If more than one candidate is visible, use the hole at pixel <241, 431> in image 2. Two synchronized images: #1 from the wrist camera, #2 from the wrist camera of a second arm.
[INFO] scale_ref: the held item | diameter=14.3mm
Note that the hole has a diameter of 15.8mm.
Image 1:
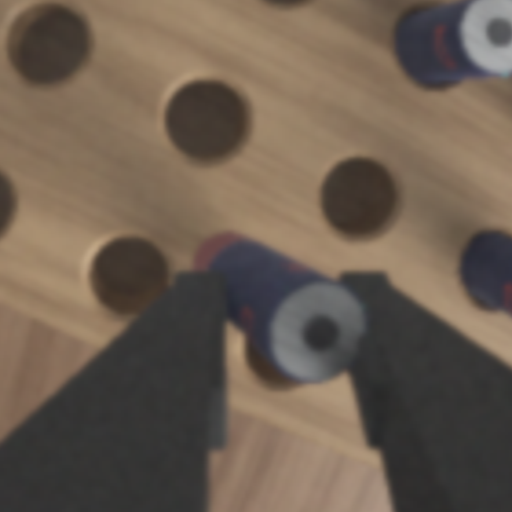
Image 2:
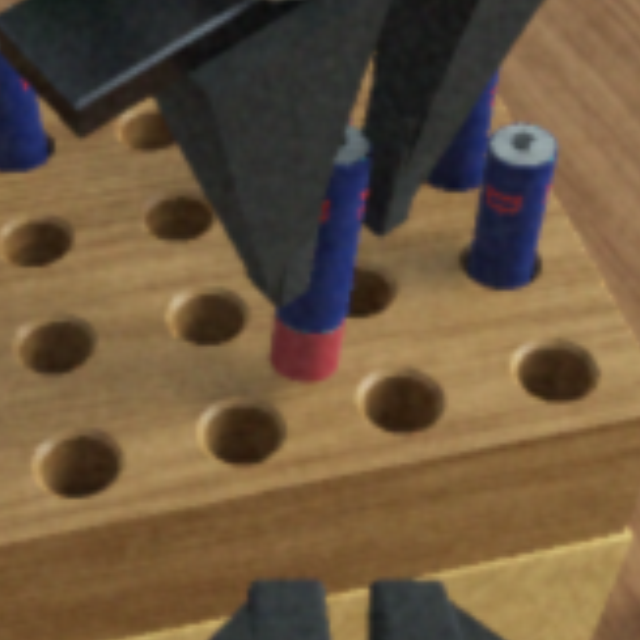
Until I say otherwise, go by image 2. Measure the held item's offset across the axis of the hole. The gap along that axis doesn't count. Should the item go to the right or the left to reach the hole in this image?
The left
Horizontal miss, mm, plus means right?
13.0 mm
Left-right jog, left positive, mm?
13.0 mm
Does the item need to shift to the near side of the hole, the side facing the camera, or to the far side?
near
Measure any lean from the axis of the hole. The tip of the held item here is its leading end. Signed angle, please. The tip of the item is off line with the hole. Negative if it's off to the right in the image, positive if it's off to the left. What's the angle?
5°
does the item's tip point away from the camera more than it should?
no
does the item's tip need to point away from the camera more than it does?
yes
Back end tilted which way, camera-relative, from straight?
Away from the camera.
